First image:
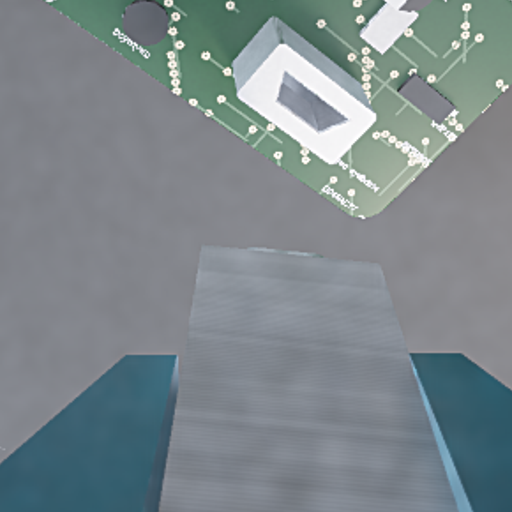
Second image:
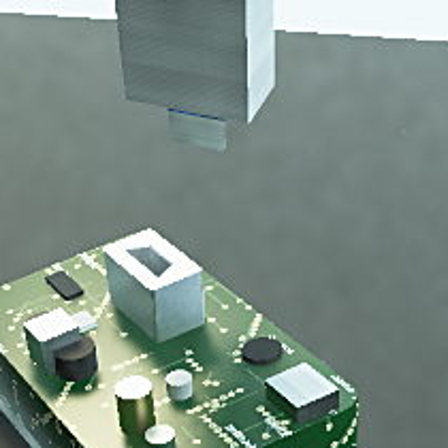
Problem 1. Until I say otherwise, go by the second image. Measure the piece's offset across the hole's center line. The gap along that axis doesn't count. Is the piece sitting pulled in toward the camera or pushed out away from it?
Pushed out away from the camera, 13.7 mm.

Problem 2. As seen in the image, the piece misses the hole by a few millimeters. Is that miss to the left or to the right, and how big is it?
To the right, 11.0 mm

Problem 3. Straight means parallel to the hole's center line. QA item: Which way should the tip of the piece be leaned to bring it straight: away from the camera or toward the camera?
The tip should be leaned 13.2° toward the camera.

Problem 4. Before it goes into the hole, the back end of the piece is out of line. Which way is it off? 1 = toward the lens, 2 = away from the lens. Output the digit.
1

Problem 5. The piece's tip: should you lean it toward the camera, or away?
toward

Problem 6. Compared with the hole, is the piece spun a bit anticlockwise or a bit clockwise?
anticlockwise

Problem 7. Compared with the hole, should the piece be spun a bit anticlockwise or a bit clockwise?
clockwise

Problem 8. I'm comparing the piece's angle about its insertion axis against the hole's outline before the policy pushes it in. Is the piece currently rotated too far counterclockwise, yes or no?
Yes.
